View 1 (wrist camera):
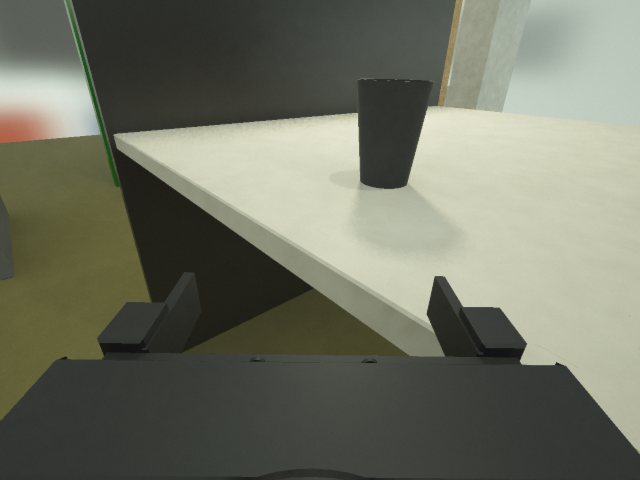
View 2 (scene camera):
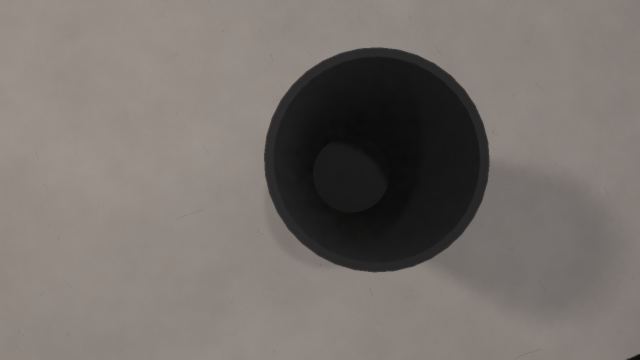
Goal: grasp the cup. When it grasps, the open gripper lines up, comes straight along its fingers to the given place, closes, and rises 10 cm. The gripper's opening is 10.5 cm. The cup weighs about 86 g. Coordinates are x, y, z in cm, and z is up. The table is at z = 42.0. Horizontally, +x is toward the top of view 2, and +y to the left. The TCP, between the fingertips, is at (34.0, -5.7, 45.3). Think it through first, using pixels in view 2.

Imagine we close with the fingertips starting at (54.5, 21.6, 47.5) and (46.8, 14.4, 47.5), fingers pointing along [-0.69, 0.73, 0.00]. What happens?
Open fingertips: (293, 96) and (429, 239)
Their height above the table: 5.5 cm
Way in: clear.
The fingers overlap it by 3.5 cm from their tips.
Width at the pads: 7.1 cm
Once gripped, the pads press on it about 5° from head-on.
Weight: about 86 g
Center of mass: (359, 169)
The pads can hold that.
Answer: It's held firmly, and lifts cleanly.
